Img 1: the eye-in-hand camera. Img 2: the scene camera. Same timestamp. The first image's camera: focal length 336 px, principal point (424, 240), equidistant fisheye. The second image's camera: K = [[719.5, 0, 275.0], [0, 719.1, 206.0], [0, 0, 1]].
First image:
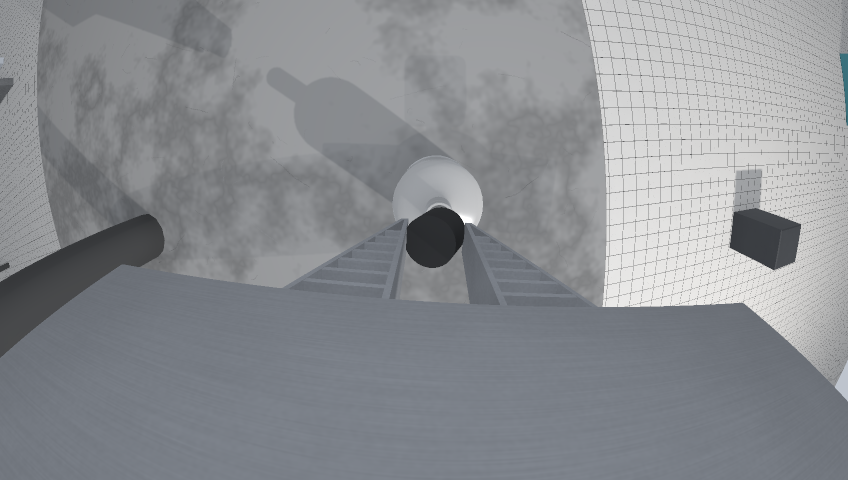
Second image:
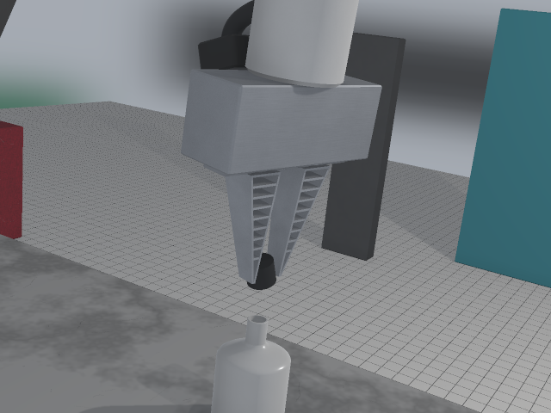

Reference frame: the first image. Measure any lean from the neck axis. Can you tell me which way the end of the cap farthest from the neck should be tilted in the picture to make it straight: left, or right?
Right
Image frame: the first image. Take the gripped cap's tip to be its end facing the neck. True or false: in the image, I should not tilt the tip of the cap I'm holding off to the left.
False
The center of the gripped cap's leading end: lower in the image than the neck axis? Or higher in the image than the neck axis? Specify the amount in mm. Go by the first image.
Higher, 0.5 mm
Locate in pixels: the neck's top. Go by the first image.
(439, 216)
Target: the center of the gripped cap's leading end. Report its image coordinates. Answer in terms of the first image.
(442, 231)
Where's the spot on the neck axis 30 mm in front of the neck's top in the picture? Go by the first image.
(441, 231)
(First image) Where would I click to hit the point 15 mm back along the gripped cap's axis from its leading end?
(432, 240)
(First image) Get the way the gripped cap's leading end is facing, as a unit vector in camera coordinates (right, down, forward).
[0.33, -0.27, 0.90]
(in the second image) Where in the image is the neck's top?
(257, 319)
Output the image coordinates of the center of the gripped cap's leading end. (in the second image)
(261, 281)
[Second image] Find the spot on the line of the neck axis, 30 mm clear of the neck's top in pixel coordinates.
(261, 282)
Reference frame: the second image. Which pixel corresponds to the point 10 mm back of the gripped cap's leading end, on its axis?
(260, 270)
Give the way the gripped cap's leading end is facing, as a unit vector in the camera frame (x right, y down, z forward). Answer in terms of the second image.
[0.11, 0.87, 0.49]
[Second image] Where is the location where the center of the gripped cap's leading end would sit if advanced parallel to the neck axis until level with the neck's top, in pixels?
(257, 318)
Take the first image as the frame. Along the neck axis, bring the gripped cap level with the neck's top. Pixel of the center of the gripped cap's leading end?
(440, 215)
